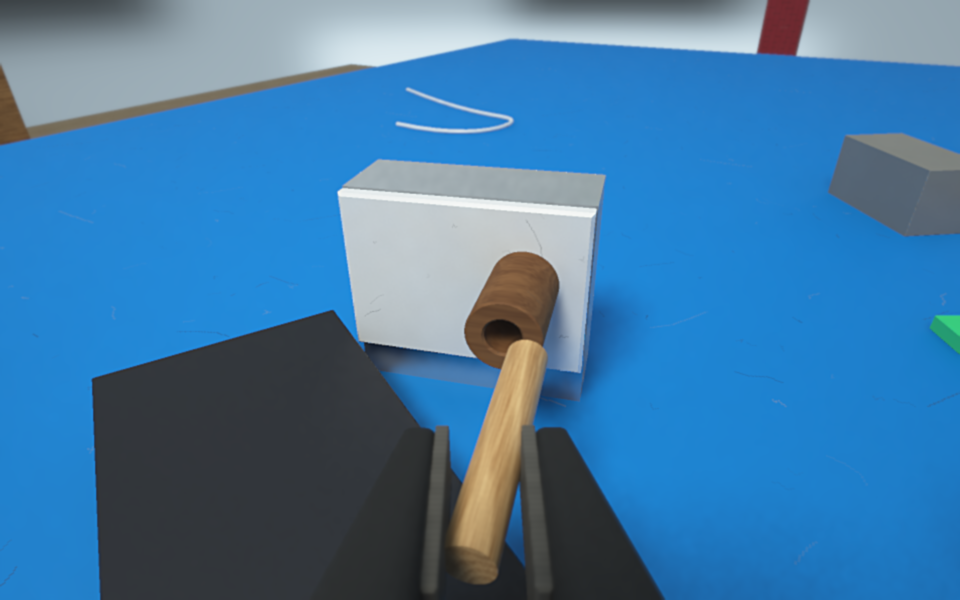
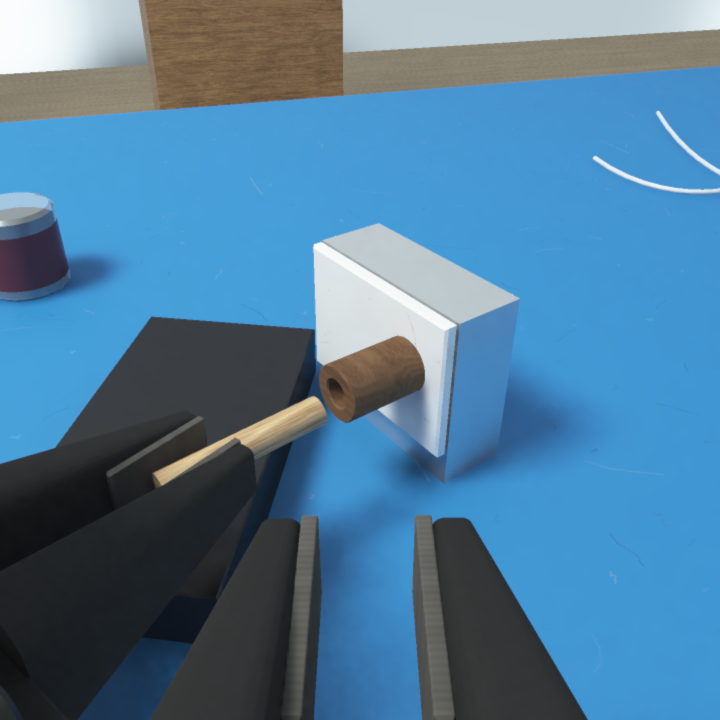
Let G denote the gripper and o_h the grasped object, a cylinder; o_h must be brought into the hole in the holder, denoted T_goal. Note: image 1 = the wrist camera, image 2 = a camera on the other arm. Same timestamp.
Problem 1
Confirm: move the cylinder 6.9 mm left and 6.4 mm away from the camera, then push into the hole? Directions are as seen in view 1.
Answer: No. Tilt the cylinder's back end 2° towards the camera, pivoting on its tip. Then make that move, and slide it straight in.
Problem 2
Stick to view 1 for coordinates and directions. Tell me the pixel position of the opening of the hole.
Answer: [502, 338]
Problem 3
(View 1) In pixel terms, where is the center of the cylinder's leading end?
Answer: [527, 356]
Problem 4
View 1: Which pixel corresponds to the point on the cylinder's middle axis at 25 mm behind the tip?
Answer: [504, 438]
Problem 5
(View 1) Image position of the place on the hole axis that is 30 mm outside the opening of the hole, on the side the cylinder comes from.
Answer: [470, 418]
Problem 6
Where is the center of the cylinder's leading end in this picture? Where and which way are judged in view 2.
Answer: [318, 410]
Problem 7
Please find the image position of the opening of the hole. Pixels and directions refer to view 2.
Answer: [336, 394]
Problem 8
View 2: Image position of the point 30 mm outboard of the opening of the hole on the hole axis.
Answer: [253, 429]
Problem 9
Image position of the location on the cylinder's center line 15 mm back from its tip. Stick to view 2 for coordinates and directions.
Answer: [275, 431]
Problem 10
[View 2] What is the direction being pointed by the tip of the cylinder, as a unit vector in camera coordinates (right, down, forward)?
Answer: [0.79, -0.37, 0.48]
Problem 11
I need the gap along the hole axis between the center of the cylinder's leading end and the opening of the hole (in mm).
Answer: 12.2
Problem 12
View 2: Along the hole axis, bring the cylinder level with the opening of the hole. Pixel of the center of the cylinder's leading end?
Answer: [351, 395]
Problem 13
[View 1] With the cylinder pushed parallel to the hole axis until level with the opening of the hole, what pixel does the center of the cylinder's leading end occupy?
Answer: [536, 327]
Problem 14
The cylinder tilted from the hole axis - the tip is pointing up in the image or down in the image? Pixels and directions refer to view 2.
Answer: Up
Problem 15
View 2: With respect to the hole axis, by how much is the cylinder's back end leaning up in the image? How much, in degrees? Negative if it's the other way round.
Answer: -2
